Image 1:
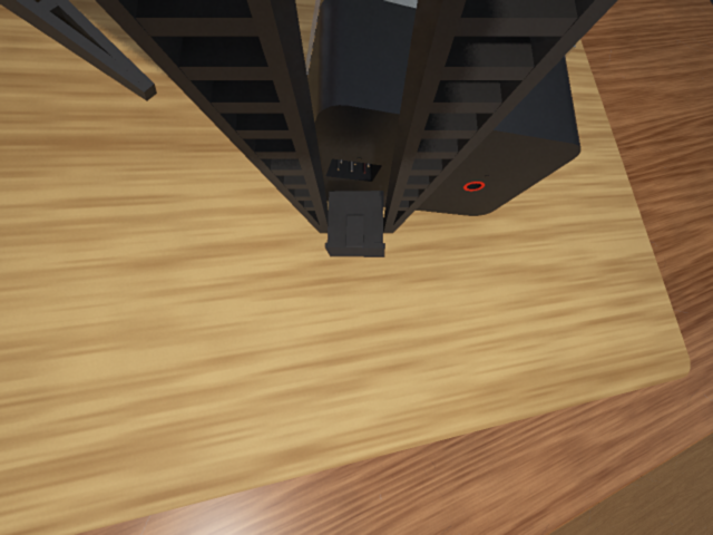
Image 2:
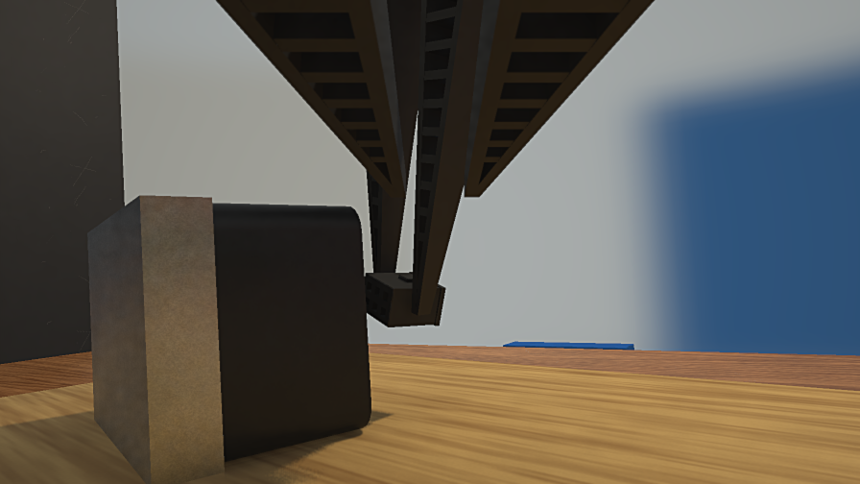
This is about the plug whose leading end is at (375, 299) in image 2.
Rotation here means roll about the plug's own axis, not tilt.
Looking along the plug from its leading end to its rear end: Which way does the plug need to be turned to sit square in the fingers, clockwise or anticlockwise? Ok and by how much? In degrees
anticlockwise, 4°
